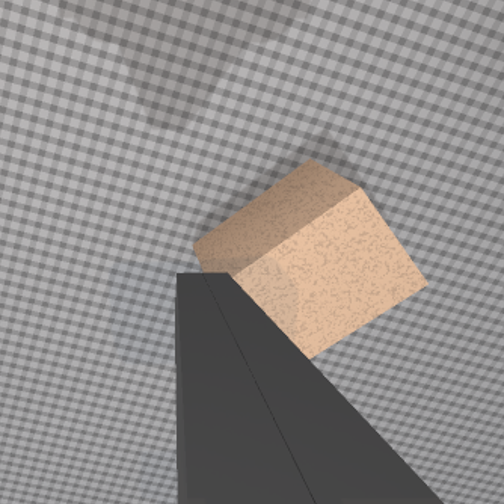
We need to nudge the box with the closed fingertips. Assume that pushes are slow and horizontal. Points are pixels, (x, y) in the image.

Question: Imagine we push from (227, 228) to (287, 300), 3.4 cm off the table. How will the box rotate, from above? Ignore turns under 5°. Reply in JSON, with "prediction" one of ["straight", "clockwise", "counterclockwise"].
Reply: {"prediction": "counterclockwise"}
